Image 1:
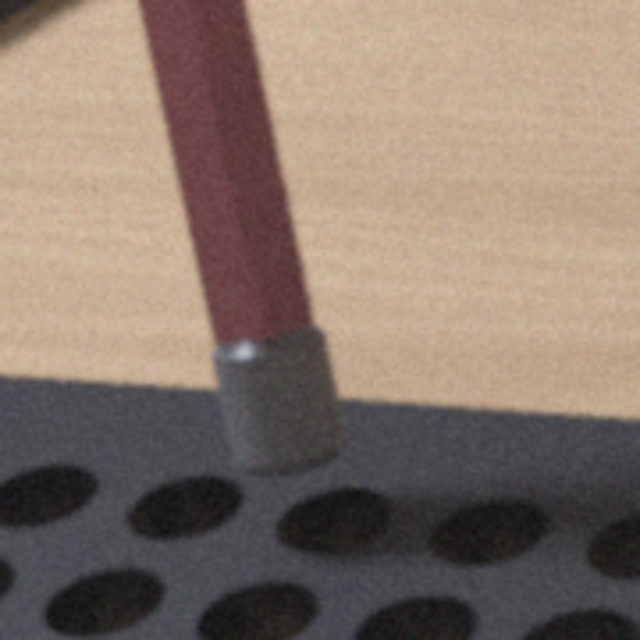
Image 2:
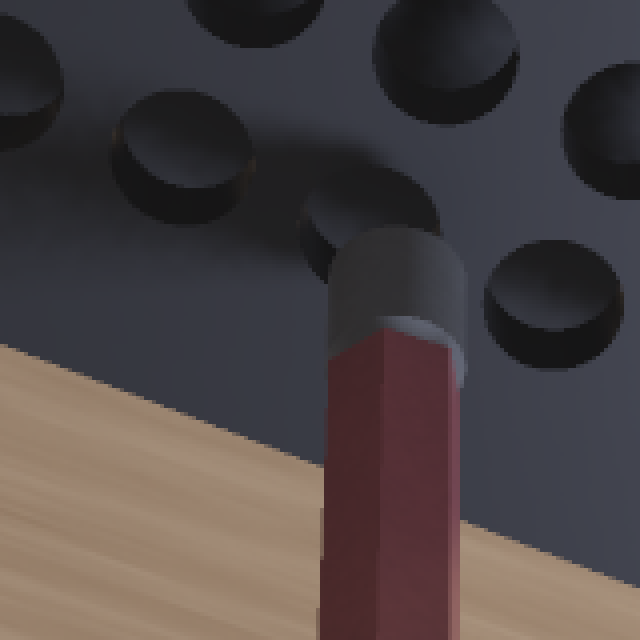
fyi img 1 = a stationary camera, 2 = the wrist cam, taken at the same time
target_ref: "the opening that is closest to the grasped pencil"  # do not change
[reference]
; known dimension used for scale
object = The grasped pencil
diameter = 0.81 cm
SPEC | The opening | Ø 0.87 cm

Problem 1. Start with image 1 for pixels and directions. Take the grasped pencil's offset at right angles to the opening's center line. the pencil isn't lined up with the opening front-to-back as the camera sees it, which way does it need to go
forward, toward the camera
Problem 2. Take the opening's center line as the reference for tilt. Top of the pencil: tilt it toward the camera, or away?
Toward
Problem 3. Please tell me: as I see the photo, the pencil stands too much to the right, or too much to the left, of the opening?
Too much to the left
